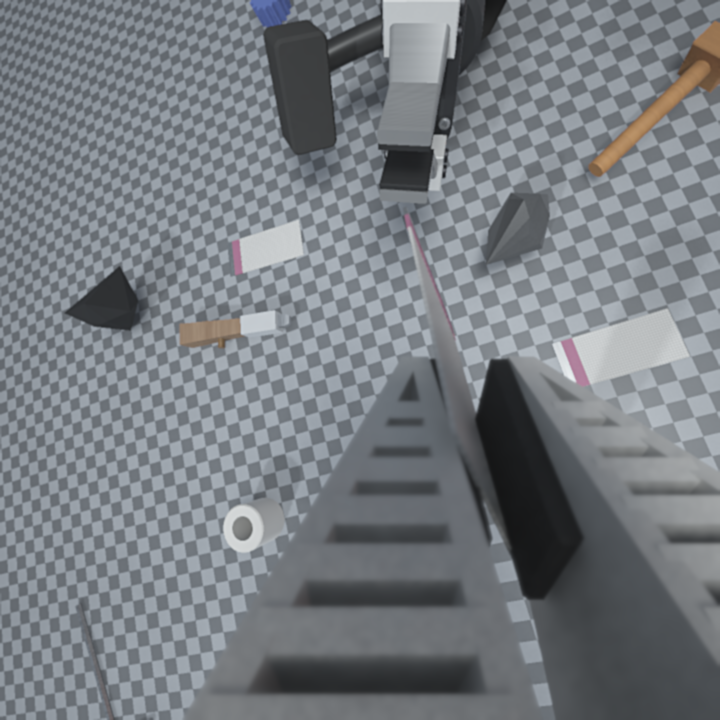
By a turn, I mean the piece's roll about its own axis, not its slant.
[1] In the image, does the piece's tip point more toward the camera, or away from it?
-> away

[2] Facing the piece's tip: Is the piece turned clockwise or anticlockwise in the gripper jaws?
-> clockwise
